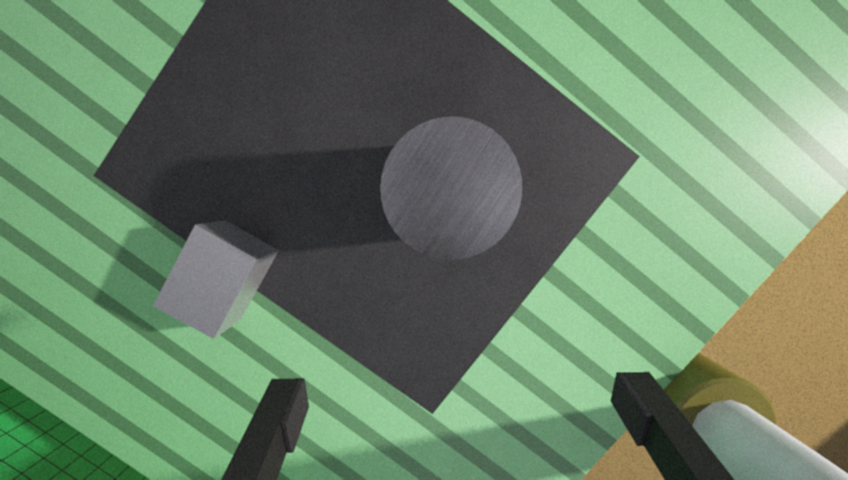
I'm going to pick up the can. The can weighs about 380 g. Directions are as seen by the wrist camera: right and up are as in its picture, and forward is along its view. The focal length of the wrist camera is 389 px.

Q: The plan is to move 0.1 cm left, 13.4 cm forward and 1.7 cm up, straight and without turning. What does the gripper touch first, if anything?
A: Nothing

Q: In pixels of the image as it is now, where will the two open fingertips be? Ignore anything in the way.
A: (369, 282) and (508, 280)

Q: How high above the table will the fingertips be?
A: 7.3 cm
